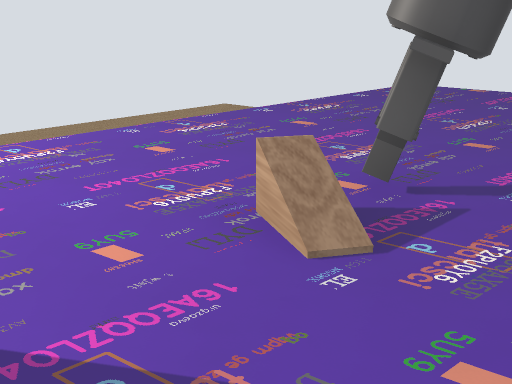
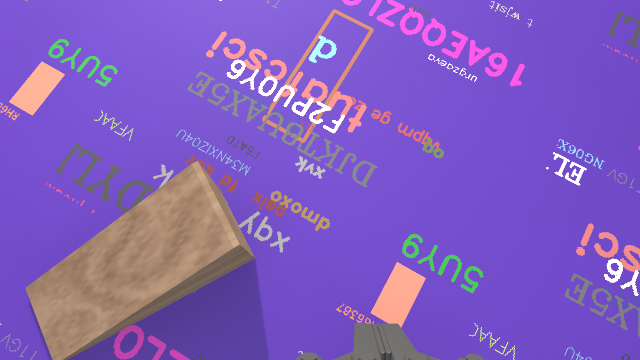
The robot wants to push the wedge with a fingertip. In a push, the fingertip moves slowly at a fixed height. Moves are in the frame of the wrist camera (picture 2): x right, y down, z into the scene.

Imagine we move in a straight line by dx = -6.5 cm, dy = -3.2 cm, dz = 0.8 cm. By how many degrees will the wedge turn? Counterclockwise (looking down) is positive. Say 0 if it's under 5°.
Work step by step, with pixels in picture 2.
The push goes from (376, 346) to (183, 244).
In picture 2, it goes mostly left.
The center of mass is at (160, 254).
The push's line passes above the center of mass.
Pushing left, above the center of mass, turns it counterclockwise.
Answer: 28

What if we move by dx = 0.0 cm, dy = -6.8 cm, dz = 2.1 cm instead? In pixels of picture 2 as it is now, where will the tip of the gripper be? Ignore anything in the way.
(369, 144)

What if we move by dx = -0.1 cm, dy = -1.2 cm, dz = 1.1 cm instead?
(370, 300)

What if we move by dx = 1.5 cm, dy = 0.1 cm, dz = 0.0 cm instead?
(421, 349)
